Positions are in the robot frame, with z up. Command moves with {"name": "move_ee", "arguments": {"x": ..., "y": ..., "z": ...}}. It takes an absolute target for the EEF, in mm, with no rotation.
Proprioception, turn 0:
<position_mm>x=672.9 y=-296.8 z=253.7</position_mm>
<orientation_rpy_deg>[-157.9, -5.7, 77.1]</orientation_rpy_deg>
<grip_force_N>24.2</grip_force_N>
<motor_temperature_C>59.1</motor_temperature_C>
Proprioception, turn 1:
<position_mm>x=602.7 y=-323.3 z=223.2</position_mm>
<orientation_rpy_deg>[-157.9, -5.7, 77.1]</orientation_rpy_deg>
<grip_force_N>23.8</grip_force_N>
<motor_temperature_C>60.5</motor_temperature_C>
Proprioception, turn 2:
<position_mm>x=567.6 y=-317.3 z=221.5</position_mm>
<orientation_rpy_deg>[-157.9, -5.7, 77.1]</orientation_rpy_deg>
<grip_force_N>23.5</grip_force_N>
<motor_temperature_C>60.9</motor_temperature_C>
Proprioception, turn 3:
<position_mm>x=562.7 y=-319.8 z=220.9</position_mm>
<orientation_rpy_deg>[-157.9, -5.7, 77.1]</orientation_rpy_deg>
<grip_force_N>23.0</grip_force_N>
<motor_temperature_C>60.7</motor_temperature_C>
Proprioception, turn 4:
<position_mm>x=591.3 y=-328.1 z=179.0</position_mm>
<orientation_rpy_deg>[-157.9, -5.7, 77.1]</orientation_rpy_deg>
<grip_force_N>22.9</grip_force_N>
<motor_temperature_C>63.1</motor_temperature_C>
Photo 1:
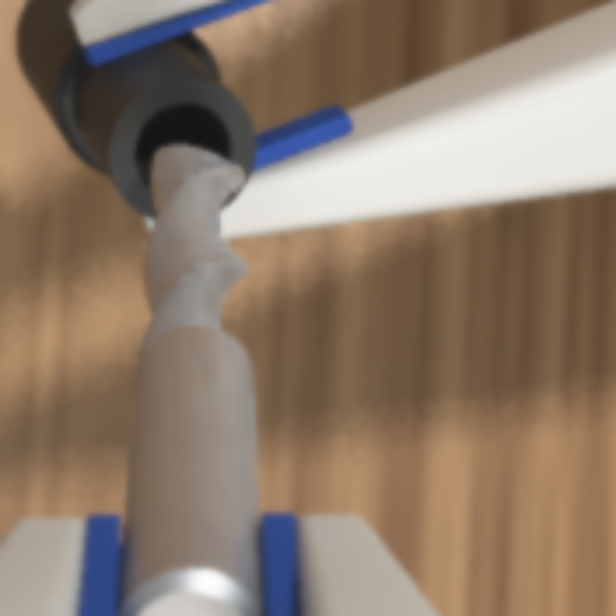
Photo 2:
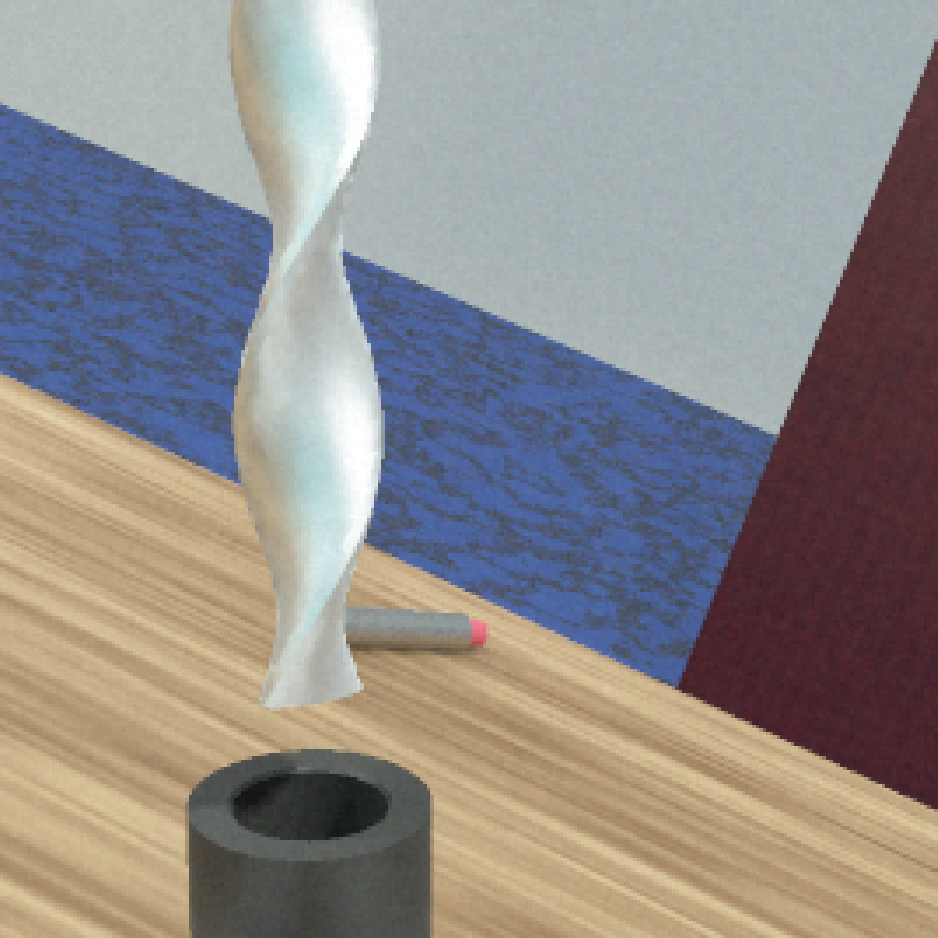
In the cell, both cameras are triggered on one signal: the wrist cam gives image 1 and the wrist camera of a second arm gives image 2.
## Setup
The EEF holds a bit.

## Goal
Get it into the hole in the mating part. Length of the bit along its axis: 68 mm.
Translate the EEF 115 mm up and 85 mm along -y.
{"name": "move_ee", "arguments": {"x": 591.3, "y": -413.1, "z": 294.0}}
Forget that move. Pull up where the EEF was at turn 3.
x=562.7 y=-319.8 z=220.9
